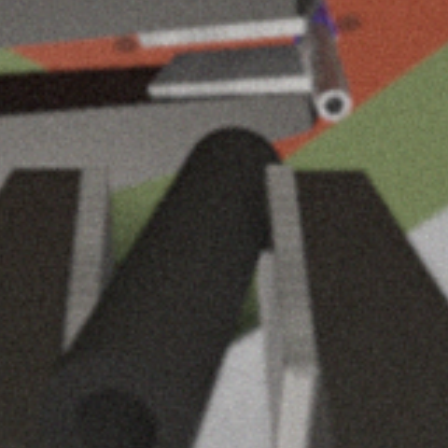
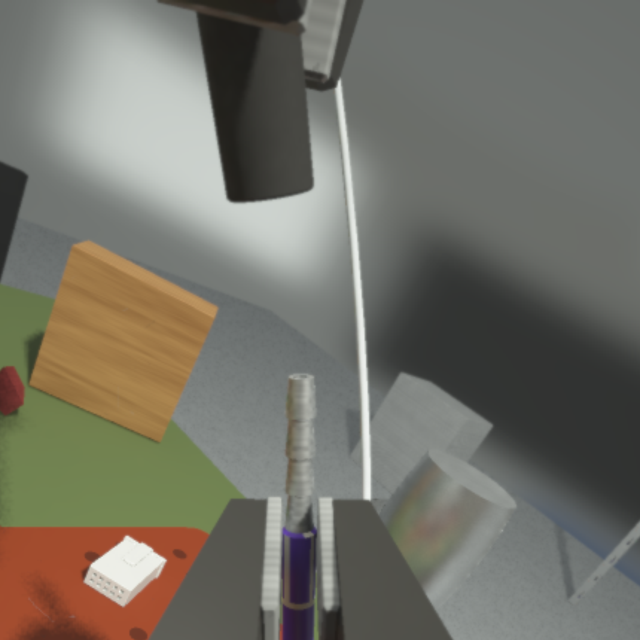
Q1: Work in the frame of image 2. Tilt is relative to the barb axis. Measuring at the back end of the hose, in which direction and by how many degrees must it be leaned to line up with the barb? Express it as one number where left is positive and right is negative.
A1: -7°
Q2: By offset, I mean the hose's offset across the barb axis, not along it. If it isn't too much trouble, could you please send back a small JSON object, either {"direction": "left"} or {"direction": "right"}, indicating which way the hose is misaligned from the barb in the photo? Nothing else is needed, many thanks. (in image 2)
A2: {"direction": "left"}
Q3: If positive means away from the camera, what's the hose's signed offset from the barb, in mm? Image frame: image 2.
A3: -11.7 mm
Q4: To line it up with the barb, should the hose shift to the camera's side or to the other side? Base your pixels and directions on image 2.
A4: the other side
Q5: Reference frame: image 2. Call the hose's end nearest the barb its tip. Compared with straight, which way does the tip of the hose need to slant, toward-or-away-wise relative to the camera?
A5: Toward the camera
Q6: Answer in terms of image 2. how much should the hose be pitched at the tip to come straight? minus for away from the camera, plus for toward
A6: +9°
